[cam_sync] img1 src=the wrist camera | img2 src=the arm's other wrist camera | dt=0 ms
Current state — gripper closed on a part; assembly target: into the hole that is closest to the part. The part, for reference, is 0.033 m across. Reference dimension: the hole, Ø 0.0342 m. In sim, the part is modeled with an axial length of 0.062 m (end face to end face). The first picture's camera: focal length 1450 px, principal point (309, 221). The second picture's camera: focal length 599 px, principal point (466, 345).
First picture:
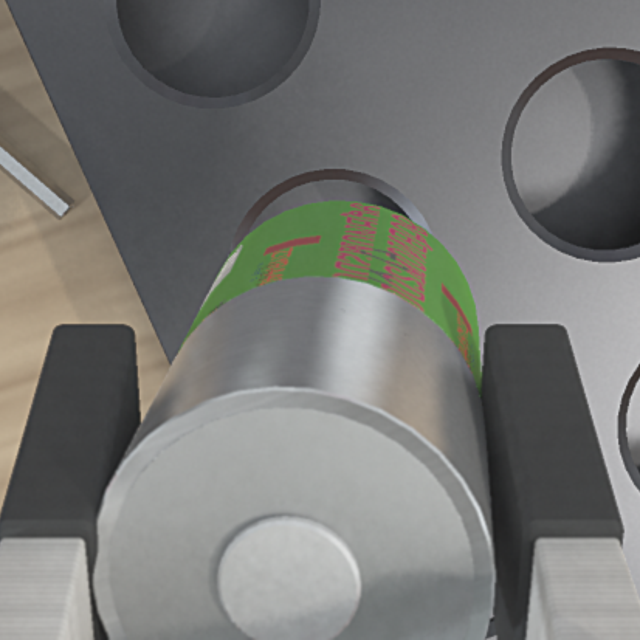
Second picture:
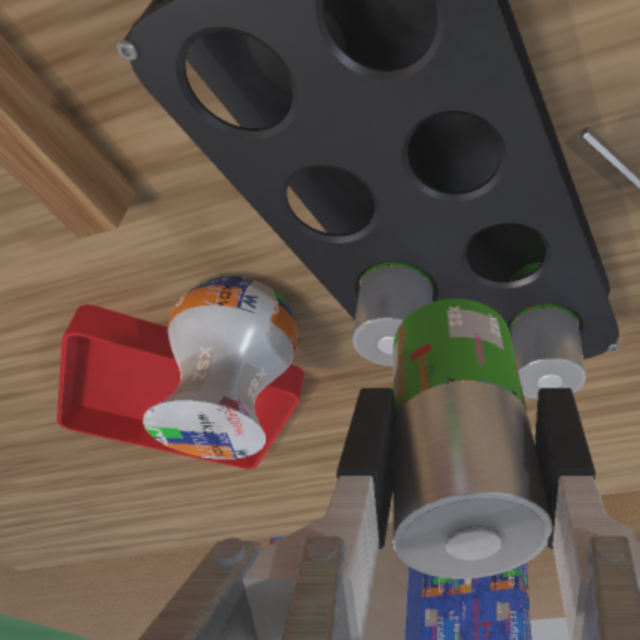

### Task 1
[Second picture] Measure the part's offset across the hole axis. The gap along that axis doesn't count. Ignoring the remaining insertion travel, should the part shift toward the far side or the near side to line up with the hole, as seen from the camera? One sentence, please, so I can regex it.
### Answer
It should shift toward the near side.
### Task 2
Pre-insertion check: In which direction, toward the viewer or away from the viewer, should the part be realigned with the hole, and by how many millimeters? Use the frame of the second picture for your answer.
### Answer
Toward the viewer, 3 mm
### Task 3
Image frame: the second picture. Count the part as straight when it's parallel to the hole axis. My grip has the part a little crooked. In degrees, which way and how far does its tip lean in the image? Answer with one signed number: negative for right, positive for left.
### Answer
5°
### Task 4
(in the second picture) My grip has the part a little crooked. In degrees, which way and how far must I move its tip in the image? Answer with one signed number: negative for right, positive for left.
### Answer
-5°
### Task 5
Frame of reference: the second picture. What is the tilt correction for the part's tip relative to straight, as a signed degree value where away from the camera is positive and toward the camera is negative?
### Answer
-10°
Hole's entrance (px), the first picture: (333, 275)
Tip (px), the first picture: (341, 331)
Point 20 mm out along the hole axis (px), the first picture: (335, 290)
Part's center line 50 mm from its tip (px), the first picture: (302, 518)
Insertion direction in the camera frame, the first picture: [0.00, -0.08, 1.00]
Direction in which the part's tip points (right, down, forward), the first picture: [0.09, -0.26, 0.96]
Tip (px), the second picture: (452, 344)
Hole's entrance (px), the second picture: (454, 159)
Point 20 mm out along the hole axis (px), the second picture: (453, 193)
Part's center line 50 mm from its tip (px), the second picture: (468, 495)
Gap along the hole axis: 83 mm
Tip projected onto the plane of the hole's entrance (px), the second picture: (455, 166)
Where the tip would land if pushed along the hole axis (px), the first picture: (331, 257)
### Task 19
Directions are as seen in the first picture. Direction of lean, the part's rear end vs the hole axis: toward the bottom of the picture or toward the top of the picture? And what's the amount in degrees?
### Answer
Down, 10°
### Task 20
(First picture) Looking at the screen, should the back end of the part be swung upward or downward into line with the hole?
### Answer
upward
